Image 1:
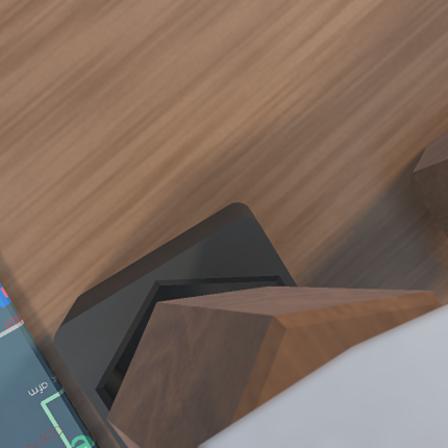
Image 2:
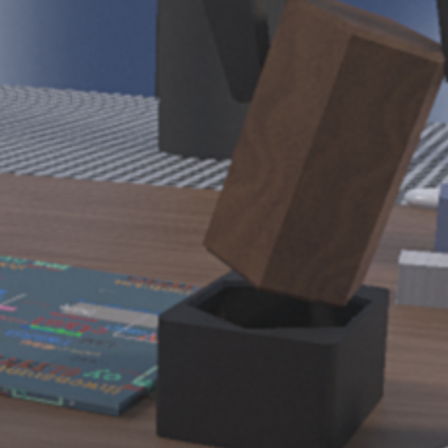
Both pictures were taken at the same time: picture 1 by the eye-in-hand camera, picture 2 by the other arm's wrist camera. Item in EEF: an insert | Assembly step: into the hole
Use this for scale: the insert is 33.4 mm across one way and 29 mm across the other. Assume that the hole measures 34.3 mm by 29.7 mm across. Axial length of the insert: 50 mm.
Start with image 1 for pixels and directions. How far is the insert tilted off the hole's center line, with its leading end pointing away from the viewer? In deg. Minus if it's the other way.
8
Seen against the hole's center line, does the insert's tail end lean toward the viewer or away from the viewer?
toward
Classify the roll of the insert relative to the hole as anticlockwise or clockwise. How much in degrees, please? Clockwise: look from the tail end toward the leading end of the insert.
4 degrees anticlockwise
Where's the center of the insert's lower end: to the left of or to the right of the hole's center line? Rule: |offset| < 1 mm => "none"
none
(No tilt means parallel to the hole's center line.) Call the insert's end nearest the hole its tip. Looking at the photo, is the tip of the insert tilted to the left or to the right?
To the left.
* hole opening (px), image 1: [220, 382]
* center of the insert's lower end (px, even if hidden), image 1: [223, 395]
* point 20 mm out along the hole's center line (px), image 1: [225, 428]
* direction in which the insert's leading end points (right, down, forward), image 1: [-0.39, 0.11, 0.91]
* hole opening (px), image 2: [280, 302]
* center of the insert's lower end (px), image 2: [283, 268]
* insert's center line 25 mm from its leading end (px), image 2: [327, 149]
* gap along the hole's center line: 6.8 mm
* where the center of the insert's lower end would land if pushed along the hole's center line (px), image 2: [281, 302]
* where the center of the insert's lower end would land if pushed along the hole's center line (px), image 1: [221, 381]
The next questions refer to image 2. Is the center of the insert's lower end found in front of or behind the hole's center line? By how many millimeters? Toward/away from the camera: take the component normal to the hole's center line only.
0.1 mm in front
